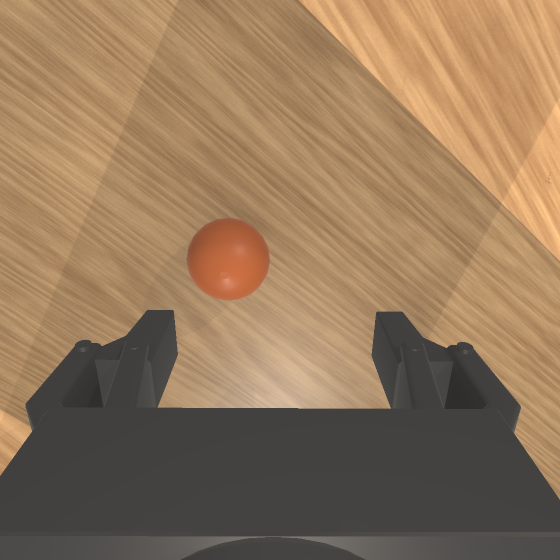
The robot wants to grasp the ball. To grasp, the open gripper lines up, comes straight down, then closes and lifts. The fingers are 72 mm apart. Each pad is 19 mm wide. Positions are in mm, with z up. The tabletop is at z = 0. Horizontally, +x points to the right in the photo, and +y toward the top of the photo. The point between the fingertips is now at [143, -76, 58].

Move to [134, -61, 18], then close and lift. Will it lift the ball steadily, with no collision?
Yes

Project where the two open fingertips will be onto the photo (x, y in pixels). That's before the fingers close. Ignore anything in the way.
[170, 257] and [337, 258]

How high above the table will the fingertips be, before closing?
18 mm

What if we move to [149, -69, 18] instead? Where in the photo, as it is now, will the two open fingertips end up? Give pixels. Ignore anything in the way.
[206, 273] and [370, 274]

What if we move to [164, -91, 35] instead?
[239, 336] and [408, 337]

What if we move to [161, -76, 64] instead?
[223, 342] and [428, 344]

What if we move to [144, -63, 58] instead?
[175, 299] and [379, 301]

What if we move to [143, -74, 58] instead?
[175, 327] and [374, 328]

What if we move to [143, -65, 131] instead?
[95, 469] and [450, 470]

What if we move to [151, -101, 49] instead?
[205, 375] and [383, 376]
